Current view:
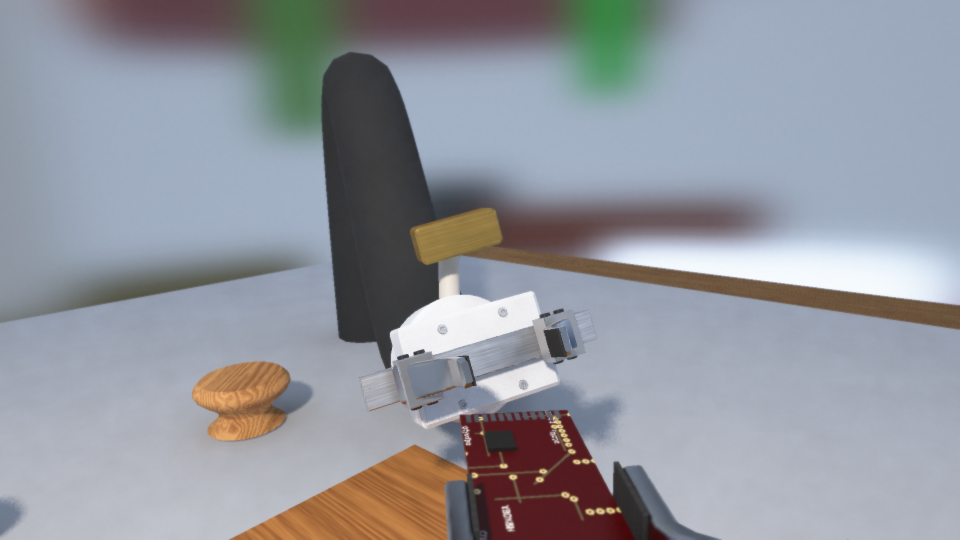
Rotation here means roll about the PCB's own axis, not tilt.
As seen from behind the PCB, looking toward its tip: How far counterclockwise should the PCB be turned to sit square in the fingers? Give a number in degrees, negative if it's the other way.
2.6
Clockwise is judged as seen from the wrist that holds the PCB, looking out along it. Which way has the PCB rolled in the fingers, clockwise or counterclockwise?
Clockwise
